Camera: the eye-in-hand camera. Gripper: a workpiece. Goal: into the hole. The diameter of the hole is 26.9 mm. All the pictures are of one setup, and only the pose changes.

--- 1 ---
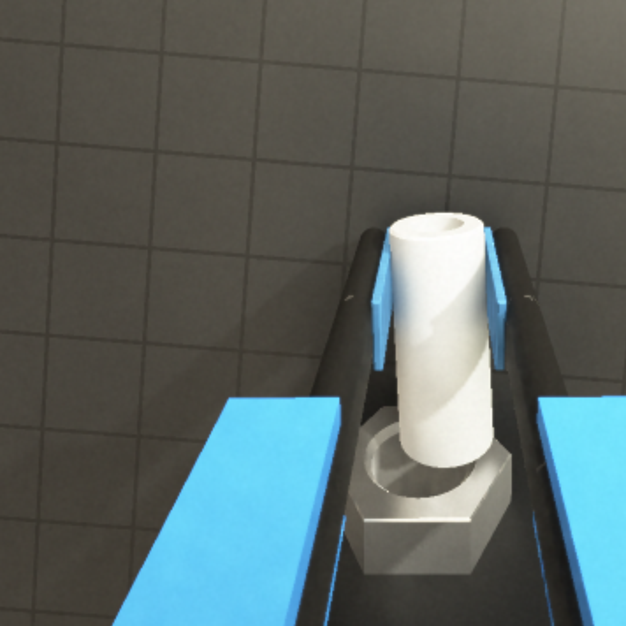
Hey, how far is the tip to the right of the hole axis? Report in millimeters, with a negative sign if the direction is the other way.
7.4
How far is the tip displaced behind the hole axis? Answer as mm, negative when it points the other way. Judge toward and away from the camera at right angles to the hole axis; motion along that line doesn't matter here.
5.7
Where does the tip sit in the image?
[446, 433]
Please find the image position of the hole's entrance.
[420, 453]
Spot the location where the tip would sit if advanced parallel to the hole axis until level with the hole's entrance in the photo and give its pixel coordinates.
[446, 439]

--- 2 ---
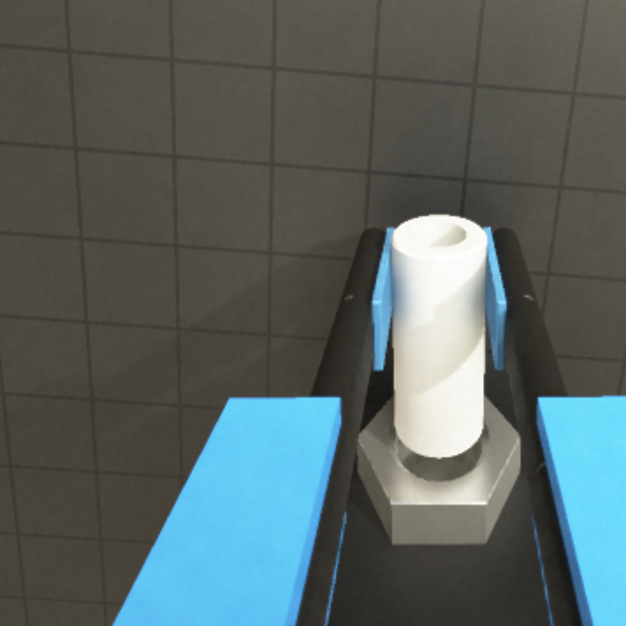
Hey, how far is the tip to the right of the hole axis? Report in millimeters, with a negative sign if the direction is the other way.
0.0
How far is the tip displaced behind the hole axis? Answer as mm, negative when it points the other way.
0.0
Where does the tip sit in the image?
[439, 419]
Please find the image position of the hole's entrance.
[439, 435]
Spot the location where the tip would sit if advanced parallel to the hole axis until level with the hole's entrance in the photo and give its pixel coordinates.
[439, 435]

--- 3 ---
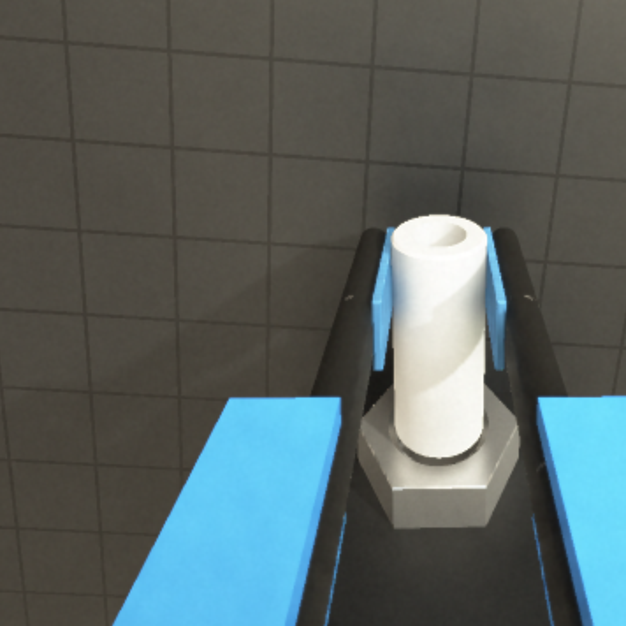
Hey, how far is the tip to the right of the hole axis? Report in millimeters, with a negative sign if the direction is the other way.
0.1
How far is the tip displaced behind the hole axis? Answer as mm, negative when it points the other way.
-2.0
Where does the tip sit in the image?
[439, 419]
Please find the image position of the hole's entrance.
[438, 421]
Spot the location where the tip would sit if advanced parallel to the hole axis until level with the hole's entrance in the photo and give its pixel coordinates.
[439, 427]

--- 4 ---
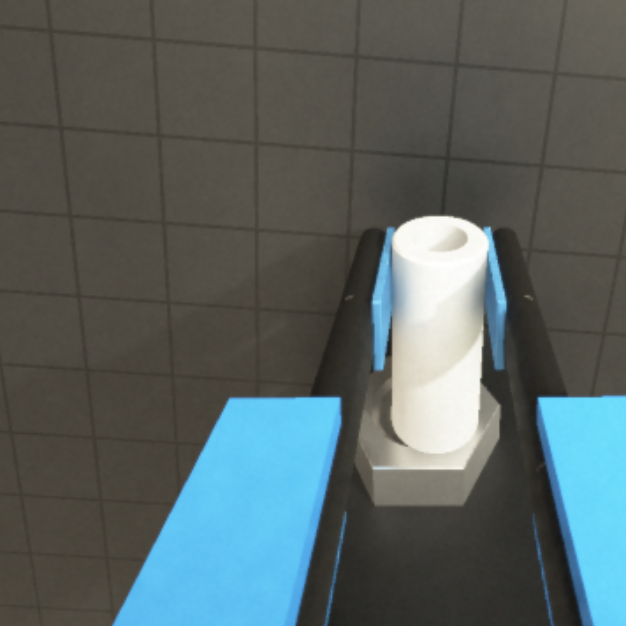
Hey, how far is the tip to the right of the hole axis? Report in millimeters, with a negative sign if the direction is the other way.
4.4
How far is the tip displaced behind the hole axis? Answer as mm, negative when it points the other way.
-4.5
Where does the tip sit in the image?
[434, 414]
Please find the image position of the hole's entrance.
[420, 404]
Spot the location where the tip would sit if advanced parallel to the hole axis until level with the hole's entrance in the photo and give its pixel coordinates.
[434, 416]

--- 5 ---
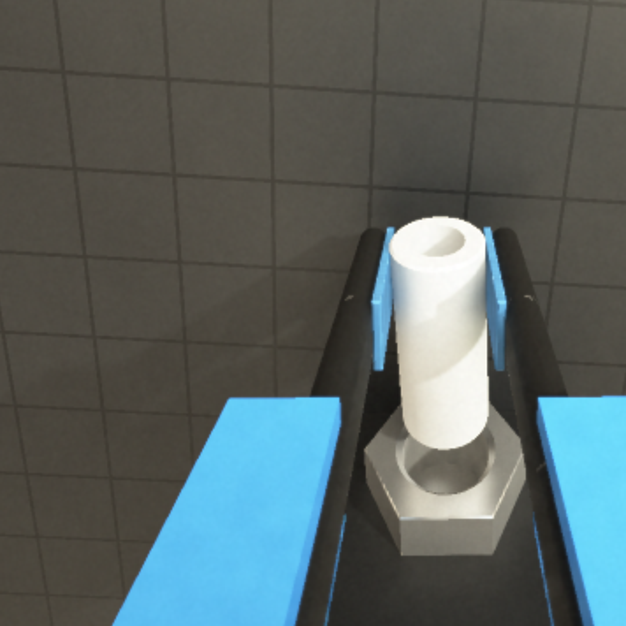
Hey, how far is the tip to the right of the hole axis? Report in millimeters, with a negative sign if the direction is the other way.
0.2
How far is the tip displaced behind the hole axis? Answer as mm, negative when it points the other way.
4.4
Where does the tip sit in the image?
[445, 409]
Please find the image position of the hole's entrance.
[445, 446]
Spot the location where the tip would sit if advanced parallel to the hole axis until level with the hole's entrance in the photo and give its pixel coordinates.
[445, 434]
